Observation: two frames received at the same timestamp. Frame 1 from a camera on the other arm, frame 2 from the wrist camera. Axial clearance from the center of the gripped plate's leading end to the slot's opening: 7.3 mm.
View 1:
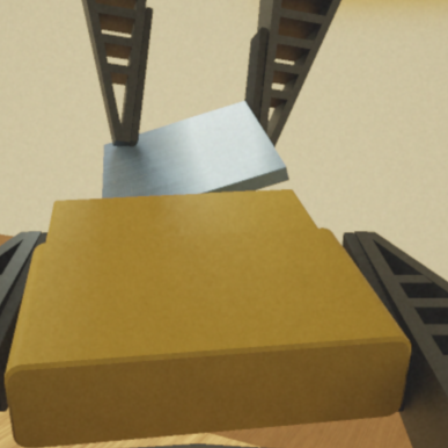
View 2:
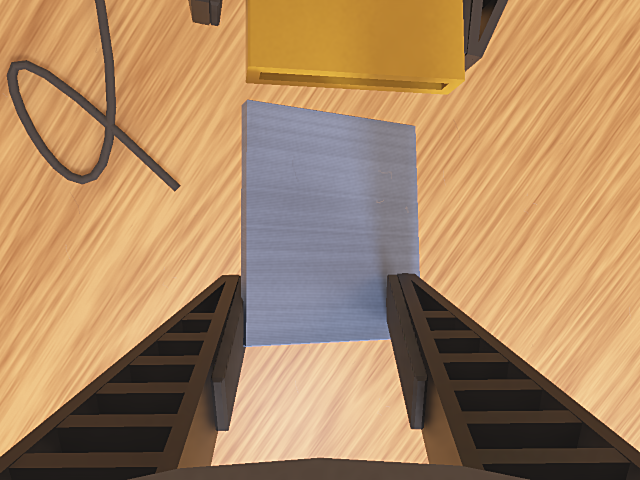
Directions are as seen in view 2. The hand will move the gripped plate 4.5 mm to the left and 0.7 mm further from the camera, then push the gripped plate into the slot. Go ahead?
No. That move goes the wrong way. Roll the gripped plate 16° anticlockwise, as seen from its back end. Shift the gripped plate 4.5 mm to the right and 0.7 mm further from the camera. Then guide it straight in.
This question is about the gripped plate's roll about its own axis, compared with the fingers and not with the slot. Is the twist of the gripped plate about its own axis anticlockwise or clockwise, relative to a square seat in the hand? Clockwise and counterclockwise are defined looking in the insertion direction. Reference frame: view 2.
Clockwise
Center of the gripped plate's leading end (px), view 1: (195, 202)
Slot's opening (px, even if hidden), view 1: (176, 217)
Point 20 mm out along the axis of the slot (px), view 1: (168, 178)
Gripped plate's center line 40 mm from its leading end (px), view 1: (177, 135)
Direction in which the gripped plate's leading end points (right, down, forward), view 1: [0.12, 0.42, -0.90]
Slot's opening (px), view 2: (355, 81)
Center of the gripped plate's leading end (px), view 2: (334, 115)
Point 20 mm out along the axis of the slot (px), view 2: (356, 176)
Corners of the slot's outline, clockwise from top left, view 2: (260, 72), (449, 83), (441, 90), (258, 79)
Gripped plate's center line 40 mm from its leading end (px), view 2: (336, 310)
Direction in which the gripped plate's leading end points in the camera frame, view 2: [-0.01, -0.99, 0.10]
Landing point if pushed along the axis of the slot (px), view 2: (333, 80)
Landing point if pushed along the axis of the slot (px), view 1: (200, 217)
